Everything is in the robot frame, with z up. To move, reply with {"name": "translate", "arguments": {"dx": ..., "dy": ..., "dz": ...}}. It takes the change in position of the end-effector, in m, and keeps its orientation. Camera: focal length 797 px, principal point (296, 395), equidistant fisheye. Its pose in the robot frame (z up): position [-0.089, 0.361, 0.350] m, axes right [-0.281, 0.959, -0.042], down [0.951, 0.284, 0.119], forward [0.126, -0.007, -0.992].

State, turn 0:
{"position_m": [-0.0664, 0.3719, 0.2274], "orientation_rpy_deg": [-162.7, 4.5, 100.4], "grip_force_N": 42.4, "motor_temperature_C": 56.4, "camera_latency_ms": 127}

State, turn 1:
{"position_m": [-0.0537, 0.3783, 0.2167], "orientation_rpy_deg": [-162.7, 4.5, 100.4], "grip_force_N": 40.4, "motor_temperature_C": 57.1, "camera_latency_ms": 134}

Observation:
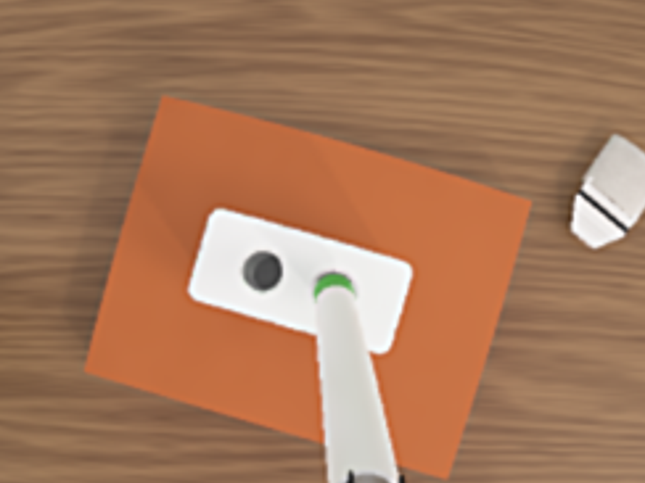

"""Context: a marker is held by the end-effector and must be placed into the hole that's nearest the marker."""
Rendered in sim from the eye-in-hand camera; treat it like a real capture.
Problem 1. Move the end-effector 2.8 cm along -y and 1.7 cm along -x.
{"name": "translate", "arguments": {"dx": -0.0170, "dy": -0.0280, "dz": 0.0000}}
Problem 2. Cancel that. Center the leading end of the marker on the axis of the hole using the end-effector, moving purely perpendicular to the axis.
{"name": "translate", "arguments": {"dx": -0.0003, "dy": 0.0000, "dz": 0.0000}}
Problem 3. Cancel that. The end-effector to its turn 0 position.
{"name": "translate", "arguments": {"dx": -0.0127, "dy": -0.0064, "dz": 0.0107}}
